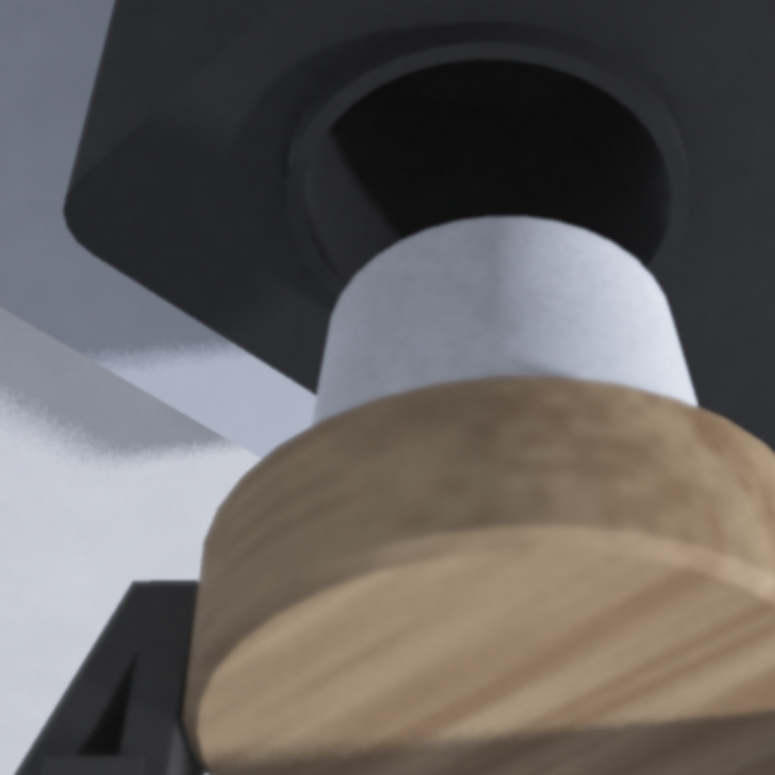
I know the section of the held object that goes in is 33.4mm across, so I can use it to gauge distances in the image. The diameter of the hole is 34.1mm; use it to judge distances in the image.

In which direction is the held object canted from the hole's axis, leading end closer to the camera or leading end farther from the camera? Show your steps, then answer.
Leading end at (500, 348)
30 mm back along its center line: (515, 638)
If it were straight, that would be at (506, 645)
The difference has a component of 5.8 px closer to the camera
At about 7.12 px/mm, that's 5.8 / 7.12 = 0.8 mm
Its rear end leans asin(0.8 / 30) = 2° that way, so its leading end points farther from the camera
So: farther

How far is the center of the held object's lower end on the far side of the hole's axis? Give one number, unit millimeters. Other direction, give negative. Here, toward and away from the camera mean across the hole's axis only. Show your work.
Leading end at (500, 348), hole at (488, 211)
Gap along the axis ≈ 16.1 mm
Pushed straight in, it lands at (498, 223)
Its miss has a component of 11.7 px farther from the camera
Scale that way ≈ 8.04 px/mm
Offset = 11.7 / 8.04 = 1.5 mm
So: 1.5

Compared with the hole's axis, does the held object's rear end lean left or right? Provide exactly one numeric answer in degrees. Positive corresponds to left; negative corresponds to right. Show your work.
Leading end at (500, 348)
30 mm back along its center line: (515, 638)
If it were straight, that would be at (506, 645)
The difference has a component of 9.2 px right
At about 13.48 px/mm, that's 9.2 / 13.48 = 0.7 mm
Its rear end leans asin(0.7 / 30) = 1° that way, so its leading end points left
So: -1

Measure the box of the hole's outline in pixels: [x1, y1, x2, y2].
[304, 59, 671, 336]

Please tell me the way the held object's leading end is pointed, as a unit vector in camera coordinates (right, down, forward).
[-0.05, -0.76, 0.65]

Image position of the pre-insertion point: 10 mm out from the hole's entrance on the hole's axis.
(489, 287)
